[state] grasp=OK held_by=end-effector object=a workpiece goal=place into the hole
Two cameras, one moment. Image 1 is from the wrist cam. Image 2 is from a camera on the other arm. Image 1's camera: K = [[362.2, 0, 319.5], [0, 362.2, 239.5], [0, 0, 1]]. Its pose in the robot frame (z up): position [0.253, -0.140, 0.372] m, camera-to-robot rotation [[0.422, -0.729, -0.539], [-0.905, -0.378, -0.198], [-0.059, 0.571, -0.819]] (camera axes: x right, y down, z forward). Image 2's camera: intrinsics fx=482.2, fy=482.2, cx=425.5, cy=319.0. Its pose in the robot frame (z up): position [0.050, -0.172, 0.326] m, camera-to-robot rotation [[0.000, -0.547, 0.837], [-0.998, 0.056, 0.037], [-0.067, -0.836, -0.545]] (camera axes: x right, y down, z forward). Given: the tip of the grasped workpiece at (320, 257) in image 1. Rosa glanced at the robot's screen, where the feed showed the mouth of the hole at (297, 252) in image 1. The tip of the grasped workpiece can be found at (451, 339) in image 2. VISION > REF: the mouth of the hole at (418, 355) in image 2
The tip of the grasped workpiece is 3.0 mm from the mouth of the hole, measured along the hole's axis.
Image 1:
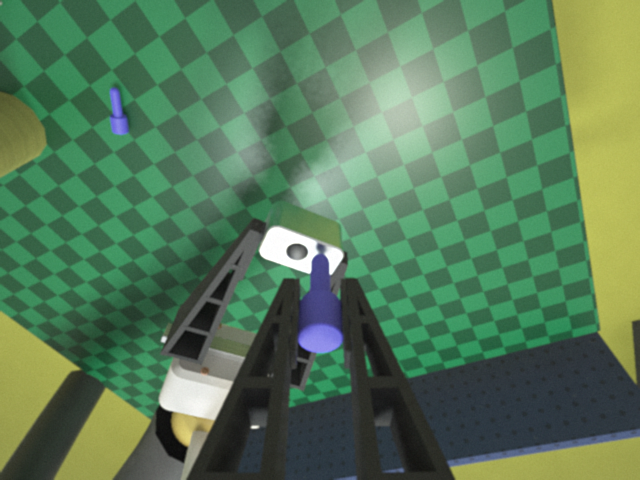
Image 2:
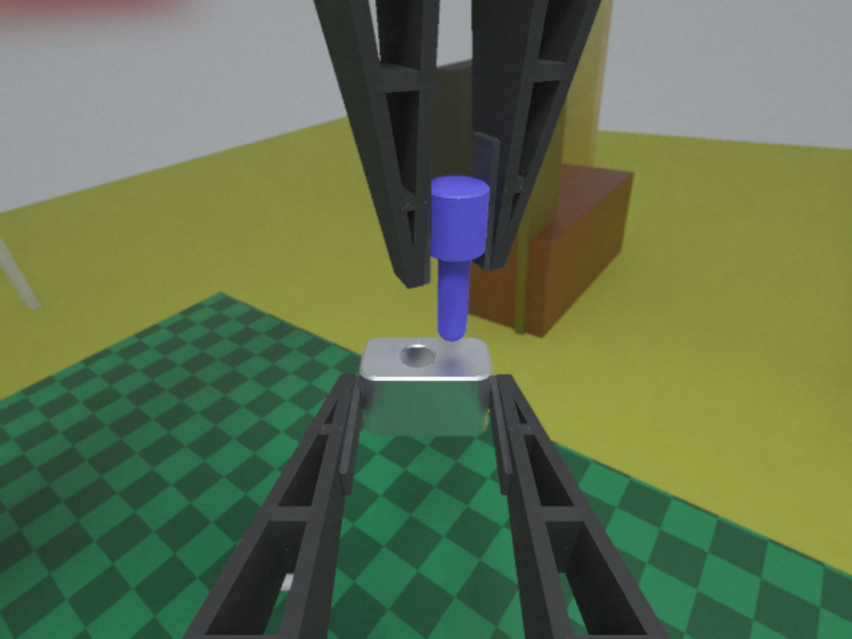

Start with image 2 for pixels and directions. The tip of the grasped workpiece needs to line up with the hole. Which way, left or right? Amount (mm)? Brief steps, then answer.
Tip at (451, 339), hole at (418, 355)
Gap along the axis ≈ 3.0 mm
Pushed straight in, it lands at (451, 347)
Its miss has a component of 33.0 px right
Scale that way ≈ 3.5 px/mm
Offset = 33.0 / 3.5 = 9.4 mm
Answer: 9.4 mm left
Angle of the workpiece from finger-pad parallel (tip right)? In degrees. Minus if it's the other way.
0
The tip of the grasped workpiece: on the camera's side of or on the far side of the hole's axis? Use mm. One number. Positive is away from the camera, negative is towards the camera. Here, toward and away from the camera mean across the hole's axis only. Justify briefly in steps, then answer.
Image 2: tip at (451, 339), hole at (418, 355)
Image 1: tip at (320, 257), hole at (297, 252)
Let g be the gap along the axis, d the offset away from image 2's camera, and s the offset to the right in image 2
s ≈ 9.4 mm
In image 2 it looks 4.6 mm out along the axis: 0.79 g + 0.61 d - 0.03 s = 4.6
In image 1 it looks 1.4 mm out along the axis: 0.62 g - 0.73 d + 0.27 s = 1.4
Solving: g = 3.0 mm, d = 4.1 mm
Answer: 4.1
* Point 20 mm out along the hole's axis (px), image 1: (294, 283)
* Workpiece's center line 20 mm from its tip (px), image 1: (320, 289)
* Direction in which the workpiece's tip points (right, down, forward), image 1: [0.00, -0.60, 0.80]
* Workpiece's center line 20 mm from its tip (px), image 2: (453, 277)
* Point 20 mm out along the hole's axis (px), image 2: (417, 294)
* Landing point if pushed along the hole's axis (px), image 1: (320, 252)
